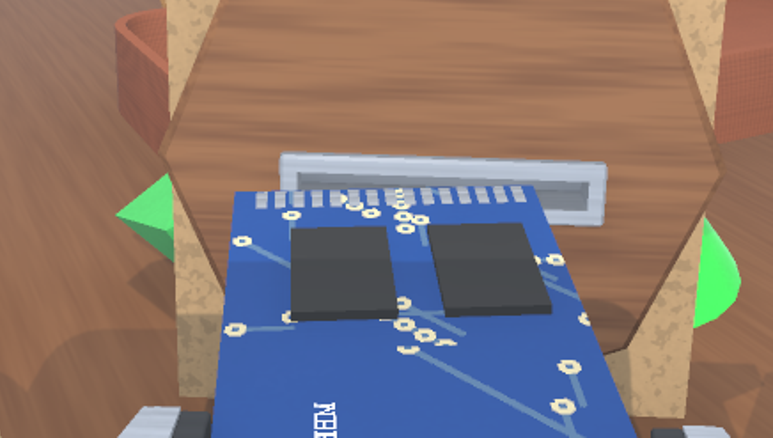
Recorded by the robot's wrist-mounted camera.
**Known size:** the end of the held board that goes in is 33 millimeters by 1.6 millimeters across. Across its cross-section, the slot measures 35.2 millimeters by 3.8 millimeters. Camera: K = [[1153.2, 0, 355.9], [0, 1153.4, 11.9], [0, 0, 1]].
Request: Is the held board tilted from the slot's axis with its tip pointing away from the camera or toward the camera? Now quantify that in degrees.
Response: toward, 4°

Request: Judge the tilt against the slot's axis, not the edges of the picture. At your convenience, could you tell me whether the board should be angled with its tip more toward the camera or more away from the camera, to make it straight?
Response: Away

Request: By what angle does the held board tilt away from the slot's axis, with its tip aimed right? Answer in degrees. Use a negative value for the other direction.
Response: -6

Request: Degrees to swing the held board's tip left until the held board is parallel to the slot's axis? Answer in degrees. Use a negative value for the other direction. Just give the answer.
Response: -6

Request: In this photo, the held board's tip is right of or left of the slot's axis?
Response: left

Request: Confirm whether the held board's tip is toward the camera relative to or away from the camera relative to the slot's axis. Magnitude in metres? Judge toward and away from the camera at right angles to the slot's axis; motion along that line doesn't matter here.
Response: toward, 0.0046 m

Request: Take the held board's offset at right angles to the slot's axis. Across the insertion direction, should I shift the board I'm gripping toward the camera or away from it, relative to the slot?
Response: I should shift it away from the camera.

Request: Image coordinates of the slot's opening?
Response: (441, 191)

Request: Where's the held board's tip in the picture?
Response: (384, 194)

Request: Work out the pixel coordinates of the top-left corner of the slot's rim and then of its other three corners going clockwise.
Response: (296, 172), (589, 182), (587, 211), (296, 201)

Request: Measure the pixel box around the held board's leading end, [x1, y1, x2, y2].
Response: [234, 184, 532, 203]

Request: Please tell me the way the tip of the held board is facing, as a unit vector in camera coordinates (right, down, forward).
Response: [-0.05, -0.33, 0.94]

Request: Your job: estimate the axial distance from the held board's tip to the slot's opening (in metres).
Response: 0.0113 m

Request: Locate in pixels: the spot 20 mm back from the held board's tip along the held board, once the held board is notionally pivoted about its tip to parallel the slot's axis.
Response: (377, 281)

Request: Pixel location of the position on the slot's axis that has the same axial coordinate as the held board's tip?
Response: (443, 233)

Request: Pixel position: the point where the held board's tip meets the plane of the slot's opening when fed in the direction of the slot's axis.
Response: (387, 155)
